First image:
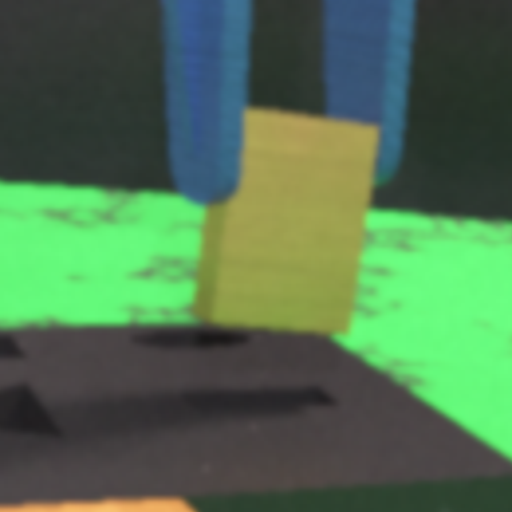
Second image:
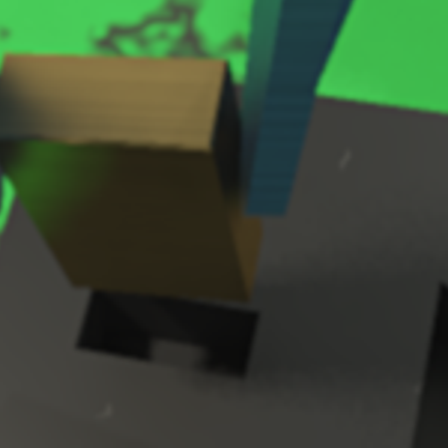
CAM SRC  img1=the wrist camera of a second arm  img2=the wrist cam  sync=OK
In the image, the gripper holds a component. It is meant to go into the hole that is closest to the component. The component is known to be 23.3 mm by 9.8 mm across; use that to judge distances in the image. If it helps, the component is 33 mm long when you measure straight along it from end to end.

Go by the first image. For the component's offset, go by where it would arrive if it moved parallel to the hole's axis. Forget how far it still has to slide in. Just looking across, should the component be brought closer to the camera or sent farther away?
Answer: farther away

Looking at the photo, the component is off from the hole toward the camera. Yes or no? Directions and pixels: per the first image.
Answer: Yes

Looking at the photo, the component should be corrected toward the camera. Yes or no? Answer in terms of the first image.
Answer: No

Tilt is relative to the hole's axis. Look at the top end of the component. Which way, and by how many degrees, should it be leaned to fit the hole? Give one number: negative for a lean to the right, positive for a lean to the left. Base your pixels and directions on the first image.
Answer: +4°

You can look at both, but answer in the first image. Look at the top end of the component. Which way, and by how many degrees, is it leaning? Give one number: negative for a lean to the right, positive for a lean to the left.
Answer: -4°

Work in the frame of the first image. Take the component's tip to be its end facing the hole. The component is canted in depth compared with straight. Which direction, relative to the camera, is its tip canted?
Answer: Toward the camera

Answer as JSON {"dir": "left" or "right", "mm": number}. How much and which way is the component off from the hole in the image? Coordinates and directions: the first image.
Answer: {"dir": "right", "mm": 1}

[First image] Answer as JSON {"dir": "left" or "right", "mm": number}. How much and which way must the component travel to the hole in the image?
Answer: {"dir": "left", "mm": 1}
